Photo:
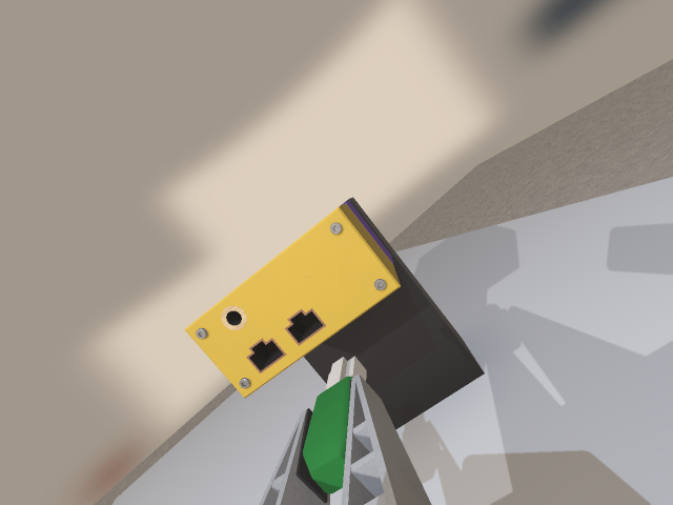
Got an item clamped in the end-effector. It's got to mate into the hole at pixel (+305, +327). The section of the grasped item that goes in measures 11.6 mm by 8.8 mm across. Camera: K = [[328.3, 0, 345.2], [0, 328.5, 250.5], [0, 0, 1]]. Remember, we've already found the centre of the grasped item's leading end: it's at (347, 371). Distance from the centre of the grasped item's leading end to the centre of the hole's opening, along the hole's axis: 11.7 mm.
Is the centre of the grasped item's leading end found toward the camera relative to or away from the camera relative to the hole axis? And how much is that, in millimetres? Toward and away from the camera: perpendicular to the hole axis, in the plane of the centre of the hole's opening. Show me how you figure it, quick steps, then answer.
Tip at (347, 371), hole at (305, 327)
Gap along the axis ≈ 11.7 mm
Pushed straight in, it lands at (349, 355)
Its miss has a component of 15.2 px away from the camera
Scale that way ≈ 2.41 px/mm
Offset = 15.2 / 2.41 = 6.3 mm
Final answer: 6.3 mm away
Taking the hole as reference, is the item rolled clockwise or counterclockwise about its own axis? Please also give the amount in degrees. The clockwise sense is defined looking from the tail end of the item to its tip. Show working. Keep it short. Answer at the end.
Across its tip, its midline runs from (334, 379) to (360, 362)
Matched to the hole, that would run from (334, 379) to (360, 362)
So it's rolled about 0°
Final answer: 0 degrees
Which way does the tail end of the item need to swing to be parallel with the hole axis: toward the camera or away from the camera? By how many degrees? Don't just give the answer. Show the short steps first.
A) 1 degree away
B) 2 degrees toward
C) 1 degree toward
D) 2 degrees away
Tip at (347, 371)
30 mm back along its center line: (339, 435)
If it were straight, that would be at (340, 432)
The difference has a component of 3.8 px away from the camera
At about 3.35 px/mm, that's 3.8 / 3.35 = 1.1 mm
Its tail end leans asin(1.1 / 30) = 2° that way, so its tip points toward the camera
Final answer: B
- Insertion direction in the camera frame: [0.07, -0.18, 0.98]
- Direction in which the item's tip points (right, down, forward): [0.08, -0.21, 0.97]
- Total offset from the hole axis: 20.3 mm
